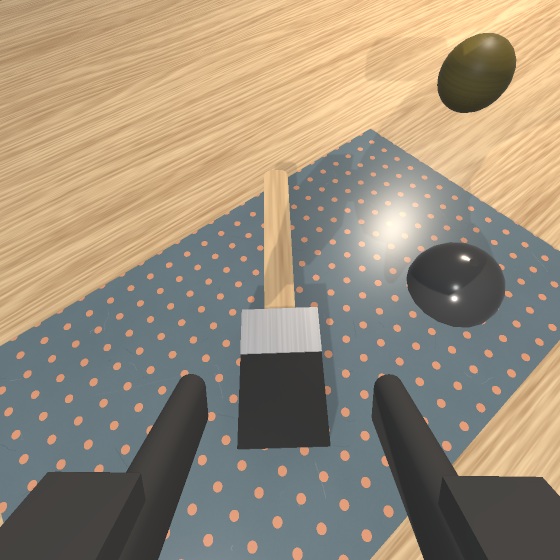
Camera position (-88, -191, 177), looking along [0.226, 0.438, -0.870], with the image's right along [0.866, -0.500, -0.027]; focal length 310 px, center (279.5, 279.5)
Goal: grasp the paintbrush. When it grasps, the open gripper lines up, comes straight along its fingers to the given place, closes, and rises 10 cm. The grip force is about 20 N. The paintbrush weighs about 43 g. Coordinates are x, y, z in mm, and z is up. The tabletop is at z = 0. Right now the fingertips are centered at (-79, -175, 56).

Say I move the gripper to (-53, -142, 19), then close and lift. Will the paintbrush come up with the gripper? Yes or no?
No

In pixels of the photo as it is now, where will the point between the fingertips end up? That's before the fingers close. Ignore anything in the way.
(298, 328)

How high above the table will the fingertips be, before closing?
19 mm

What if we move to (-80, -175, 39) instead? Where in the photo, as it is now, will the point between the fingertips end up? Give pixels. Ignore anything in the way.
(286, 406)

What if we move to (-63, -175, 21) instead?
(316, 393)
